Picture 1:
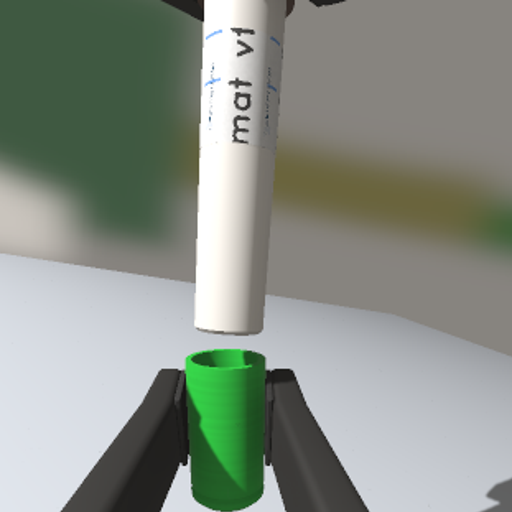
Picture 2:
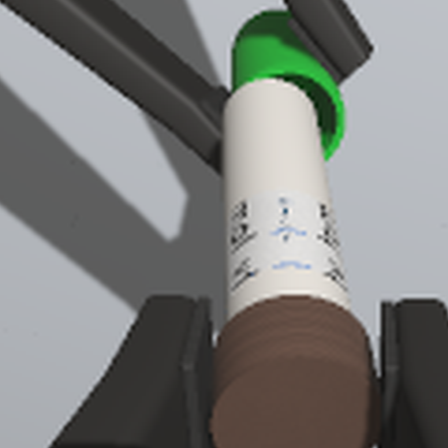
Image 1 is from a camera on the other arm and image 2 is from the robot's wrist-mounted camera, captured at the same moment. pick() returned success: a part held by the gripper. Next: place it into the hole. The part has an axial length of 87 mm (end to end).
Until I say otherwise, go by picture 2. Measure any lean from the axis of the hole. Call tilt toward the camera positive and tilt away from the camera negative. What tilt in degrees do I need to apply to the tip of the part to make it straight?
-6°

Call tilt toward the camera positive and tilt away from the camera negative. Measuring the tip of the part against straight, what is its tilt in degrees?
+6°

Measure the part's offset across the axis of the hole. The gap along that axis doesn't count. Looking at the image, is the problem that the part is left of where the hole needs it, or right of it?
It's left of it.

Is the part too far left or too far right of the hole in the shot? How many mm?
Left, 4.0 mm

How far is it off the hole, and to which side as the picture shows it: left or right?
4.0 mm to the left

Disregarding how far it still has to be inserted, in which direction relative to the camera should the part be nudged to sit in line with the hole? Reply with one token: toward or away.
away
